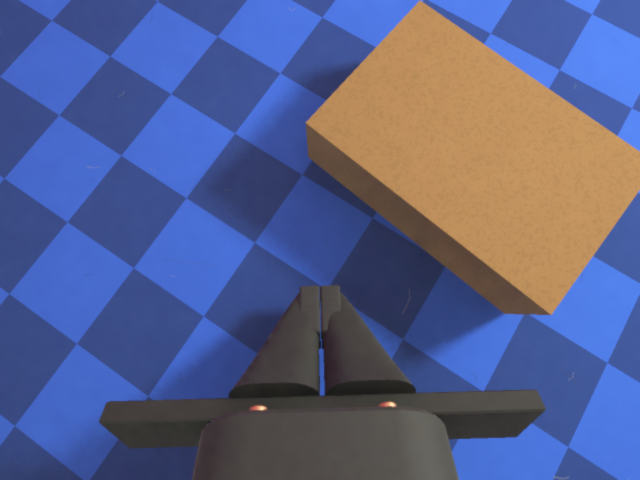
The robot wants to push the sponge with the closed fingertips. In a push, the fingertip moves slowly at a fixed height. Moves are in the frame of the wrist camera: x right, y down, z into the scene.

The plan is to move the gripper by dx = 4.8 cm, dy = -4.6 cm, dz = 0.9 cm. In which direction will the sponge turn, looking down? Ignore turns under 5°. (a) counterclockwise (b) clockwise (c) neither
c
